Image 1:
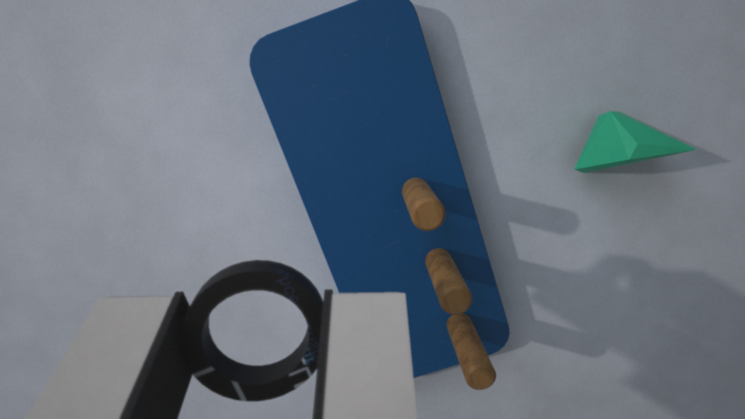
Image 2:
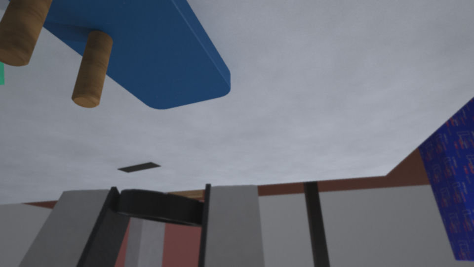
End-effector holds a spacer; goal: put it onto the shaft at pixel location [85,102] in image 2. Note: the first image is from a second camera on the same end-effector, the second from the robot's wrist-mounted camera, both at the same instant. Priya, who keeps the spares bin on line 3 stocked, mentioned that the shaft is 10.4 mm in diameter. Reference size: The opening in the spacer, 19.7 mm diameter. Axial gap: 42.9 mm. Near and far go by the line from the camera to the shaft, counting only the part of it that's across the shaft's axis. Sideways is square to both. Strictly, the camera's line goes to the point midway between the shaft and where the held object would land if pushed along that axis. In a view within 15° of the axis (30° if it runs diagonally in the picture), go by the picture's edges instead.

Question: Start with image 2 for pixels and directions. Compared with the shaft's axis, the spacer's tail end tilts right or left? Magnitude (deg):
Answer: left, 8 deg
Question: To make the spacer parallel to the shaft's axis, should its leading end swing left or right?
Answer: left
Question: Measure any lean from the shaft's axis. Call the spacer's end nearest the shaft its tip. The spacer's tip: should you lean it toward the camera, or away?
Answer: away
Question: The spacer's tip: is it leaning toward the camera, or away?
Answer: toward
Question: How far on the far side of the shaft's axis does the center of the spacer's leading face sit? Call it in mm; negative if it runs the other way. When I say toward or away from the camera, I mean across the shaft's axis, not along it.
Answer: -27
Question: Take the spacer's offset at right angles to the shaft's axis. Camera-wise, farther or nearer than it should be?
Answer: Nearer
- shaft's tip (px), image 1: (428, 215)
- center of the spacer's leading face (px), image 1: (259, 322)
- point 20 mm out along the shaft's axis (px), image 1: (439, 236)
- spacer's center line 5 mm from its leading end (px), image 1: (257, 334)
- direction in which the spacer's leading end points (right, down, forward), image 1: [-0.17, -0.22, 0.96]
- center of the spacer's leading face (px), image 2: (166, 199)
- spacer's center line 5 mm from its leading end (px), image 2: (162, 215)
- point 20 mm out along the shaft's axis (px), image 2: (74, 147)
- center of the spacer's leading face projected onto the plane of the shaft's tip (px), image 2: (176, 85)
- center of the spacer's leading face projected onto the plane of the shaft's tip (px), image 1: (294, 250)
